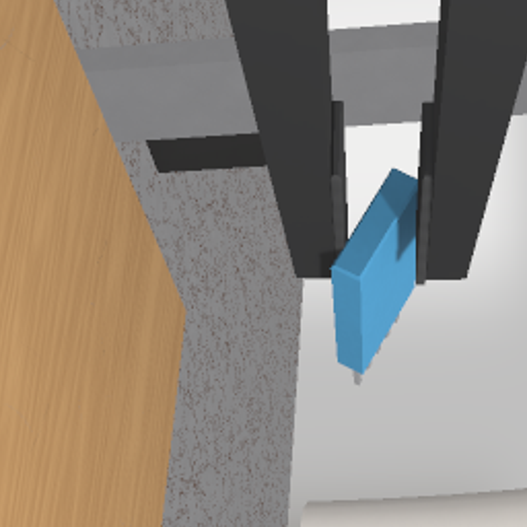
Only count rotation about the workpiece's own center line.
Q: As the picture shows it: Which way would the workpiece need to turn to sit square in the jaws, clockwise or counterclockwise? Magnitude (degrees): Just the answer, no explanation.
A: Counterclockwise, 28°
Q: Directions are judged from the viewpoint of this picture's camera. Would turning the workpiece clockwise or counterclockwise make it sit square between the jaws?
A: Counterclockwise
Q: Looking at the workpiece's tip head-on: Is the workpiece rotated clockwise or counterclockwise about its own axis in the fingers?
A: Counterclockwise
